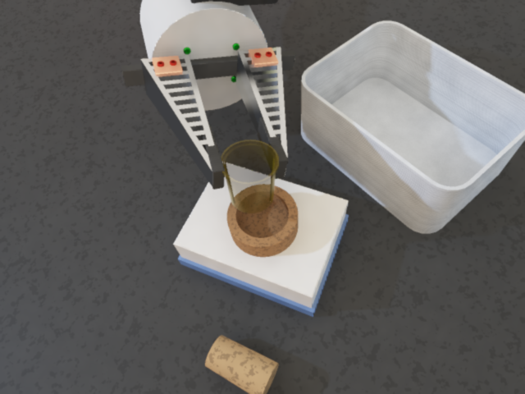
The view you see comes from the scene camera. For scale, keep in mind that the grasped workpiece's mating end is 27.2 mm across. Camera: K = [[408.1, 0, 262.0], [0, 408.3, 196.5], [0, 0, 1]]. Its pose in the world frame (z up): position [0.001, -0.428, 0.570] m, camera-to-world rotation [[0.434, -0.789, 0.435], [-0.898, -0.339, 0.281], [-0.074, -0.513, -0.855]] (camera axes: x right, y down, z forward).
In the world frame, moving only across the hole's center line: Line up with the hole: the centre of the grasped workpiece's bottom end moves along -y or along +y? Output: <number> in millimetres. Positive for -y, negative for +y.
7.0
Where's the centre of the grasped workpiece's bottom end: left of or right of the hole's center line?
Left
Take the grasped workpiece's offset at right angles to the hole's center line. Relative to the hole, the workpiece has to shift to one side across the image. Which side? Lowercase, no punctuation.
right
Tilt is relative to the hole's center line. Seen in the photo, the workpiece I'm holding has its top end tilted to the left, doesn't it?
No
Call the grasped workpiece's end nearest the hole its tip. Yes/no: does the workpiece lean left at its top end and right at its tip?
no
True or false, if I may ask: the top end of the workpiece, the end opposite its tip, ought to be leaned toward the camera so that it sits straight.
True
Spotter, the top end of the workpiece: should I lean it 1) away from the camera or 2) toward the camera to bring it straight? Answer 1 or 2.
2
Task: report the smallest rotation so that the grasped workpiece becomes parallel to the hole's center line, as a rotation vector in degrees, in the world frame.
[0, -7, 0]
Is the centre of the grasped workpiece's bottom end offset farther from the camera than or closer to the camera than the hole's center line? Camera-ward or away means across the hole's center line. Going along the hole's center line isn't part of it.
Farther
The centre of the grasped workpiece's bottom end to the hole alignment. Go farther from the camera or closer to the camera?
Closer
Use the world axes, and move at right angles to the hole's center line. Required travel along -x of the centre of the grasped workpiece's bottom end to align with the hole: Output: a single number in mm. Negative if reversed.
2.4
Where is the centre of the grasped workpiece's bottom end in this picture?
(252, 195)
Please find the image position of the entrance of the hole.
(262, 213)
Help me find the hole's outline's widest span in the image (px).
53 px
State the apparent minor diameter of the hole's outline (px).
46 px
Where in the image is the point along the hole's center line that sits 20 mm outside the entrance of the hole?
(259, 198)
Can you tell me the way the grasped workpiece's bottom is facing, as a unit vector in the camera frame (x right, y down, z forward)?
[0.03, 0.60, 0.80]
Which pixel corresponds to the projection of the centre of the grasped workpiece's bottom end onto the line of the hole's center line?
(260, 202)
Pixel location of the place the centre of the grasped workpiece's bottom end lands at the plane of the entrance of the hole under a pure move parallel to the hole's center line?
(254, 207)
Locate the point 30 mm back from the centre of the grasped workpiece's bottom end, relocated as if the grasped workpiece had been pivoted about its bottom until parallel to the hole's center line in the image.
(246, 167)
